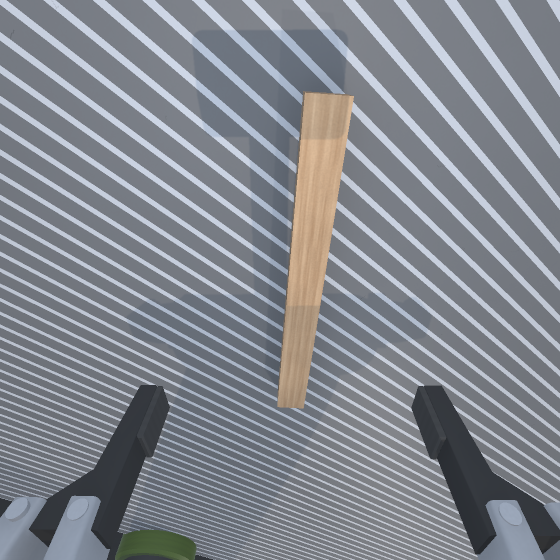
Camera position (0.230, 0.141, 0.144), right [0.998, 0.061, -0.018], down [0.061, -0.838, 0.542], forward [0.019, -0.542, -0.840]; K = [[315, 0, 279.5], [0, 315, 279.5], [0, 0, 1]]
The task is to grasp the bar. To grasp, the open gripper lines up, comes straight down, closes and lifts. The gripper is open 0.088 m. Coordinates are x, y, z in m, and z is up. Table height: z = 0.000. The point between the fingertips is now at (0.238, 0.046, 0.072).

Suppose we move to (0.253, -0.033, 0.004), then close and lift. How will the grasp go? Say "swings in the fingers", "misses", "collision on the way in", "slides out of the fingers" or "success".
success
